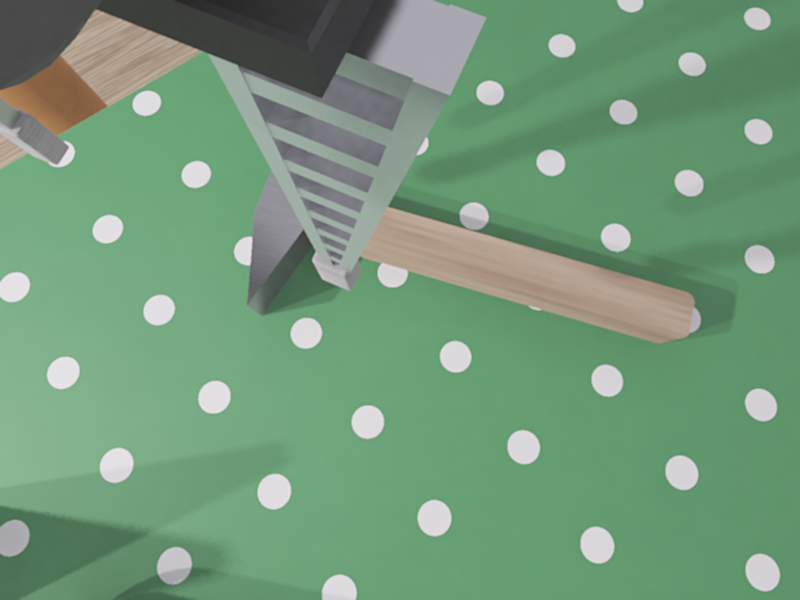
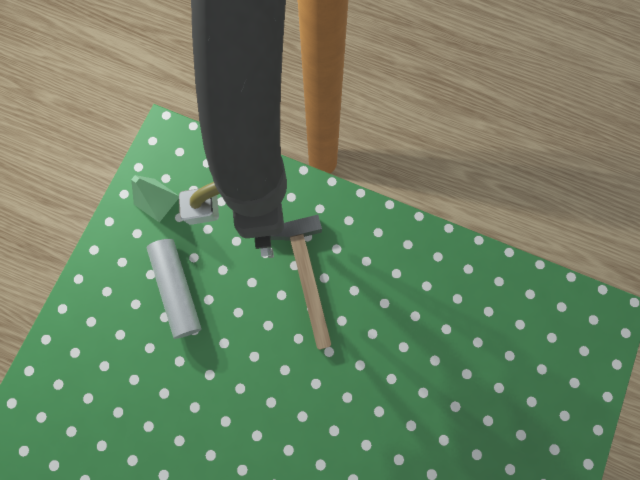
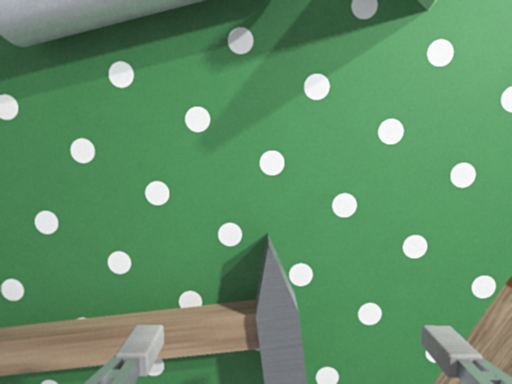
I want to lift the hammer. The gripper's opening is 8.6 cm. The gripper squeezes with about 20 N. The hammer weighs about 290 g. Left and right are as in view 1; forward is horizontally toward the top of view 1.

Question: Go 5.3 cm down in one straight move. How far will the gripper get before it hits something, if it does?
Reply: All the way
